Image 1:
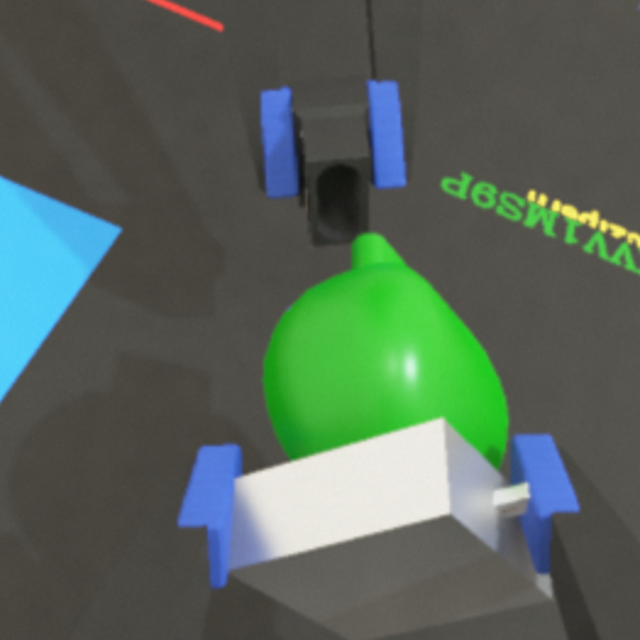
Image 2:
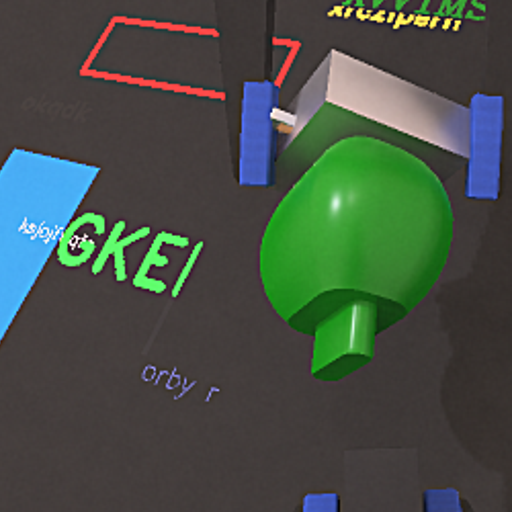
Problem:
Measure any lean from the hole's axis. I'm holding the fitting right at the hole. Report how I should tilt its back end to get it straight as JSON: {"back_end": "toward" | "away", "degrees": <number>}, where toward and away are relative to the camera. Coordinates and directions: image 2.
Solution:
{"back_end": "toward", "degrees": 2}
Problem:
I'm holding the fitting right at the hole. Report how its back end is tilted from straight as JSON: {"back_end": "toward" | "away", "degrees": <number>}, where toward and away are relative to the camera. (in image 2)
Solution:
{"back_end": "away", "degrees": 2}
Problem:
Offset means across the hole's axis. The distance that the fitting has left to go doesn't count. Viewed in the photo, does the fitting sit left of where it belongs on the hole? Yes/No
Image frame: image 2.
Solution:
Yes
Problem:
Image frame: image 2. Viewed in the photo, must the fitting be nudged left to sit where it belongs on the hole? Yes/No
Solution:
No
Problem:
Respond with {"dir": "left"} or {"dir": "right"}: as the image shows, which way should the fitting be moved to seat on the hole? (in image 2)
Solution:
{"dir": "right"}
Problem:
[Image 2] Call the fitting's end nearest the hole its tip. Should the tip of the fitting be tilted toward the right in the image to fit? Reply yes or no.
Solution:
yes
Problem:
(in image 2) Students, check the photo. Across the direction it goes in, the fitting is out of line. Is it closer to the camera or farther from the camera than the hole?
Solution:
Closer
